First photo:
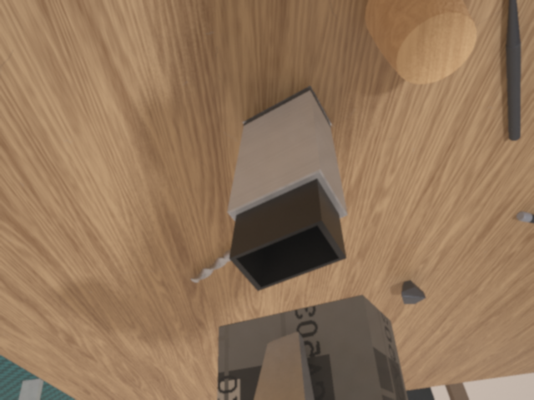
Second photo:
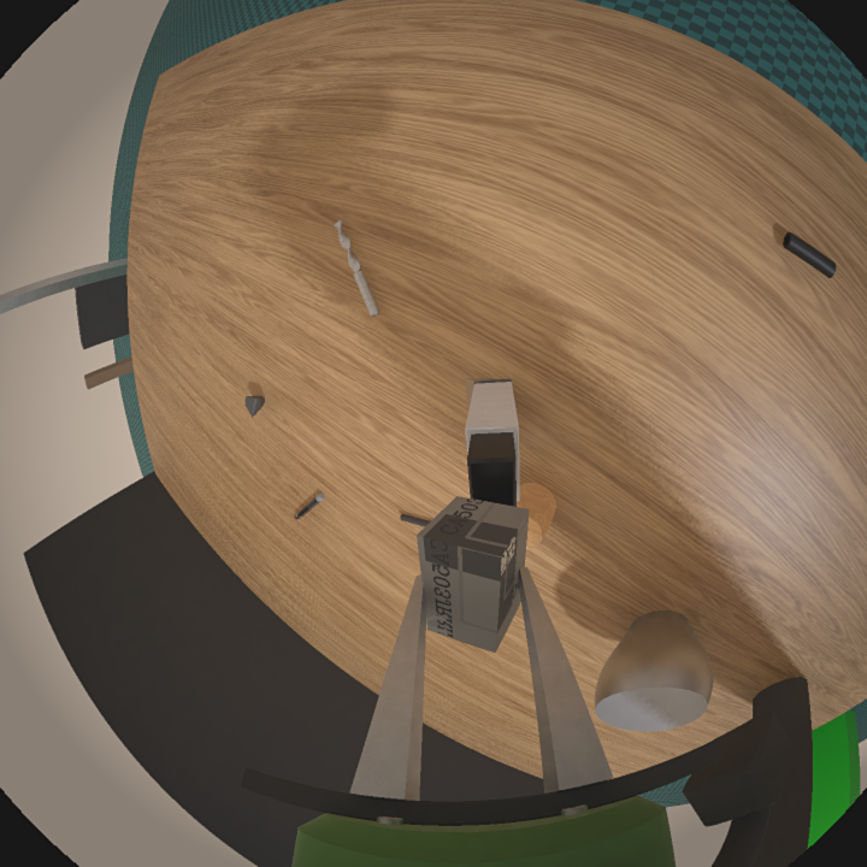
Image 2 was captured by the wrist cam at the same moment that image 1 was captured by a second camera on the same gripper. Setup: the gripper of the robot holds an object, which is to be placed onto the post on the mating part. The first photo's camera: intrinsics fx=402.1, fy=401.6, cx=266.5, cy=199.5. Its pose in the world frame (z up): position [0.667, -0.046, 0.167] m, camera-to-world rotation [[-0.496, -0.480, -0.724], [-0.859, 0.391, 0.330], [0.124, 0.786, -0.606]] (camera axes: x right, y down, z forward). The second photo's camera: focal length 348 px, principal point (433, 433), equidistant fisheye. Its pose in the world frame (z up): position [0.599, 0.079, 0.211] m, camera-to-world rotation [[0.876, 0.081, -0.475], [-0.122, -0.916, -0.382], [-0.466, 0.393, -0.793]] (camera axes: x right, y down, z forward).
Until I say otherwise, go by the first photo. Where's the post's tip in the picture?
(287, 258)
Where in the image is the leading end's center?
(305, 322)
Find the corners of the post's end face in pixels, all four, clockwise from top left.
(228, 258), (321, 220), (346, 258), (257, 291)
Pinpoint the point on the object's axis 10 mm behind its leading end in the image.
(309, 361)
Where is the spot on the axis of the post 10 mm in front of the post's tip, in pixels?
(287, 281)
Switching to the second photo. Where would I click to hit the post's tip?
(493, 495)
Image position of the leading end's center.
(491, 552)
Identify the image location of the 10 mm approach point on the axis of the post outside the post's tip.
(492, 510)
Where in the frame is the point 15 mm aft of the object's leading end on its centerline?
(473, 579)
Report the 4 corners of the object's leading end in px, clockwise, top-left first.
(457, 495), (529, 508), (521, 602), (460, 585)
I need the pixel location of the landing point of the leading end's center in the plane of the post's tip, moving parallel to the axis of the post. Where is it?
(493, 507)
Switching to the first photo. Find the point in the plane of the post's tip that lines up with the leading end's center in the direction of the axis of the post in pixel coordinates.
(302, 253)
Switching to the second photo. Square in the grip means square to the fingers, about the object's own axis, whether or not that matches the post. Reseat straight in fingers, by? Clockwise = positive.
-2.7°
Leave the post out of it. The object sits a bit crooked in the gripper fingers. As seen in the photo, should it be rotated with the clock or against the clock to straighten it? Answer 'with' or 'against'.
against
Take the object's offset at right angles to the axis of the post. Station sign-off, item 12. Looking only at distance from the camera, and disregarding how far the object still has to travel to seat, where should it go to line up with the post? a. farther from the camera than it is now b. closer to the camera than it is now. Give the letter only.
b
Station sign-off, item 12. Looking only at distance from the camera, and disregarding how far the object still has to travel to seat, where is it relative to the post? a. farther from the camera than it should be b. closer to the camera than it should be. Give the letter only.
a
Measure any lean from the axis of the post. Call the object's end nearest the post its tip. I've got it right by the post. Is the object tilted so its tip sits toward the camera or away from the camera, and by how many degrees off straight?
Tip away from the camera, 4.9°
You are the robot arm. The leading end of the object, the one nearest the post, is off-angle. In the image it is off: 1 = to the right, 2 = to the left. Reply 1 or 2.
1
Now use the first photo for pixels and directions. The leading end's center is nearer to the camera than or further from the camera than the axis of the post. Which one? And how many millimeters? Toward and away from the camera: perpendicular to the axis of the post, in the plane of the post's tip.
2.4 mm nearer
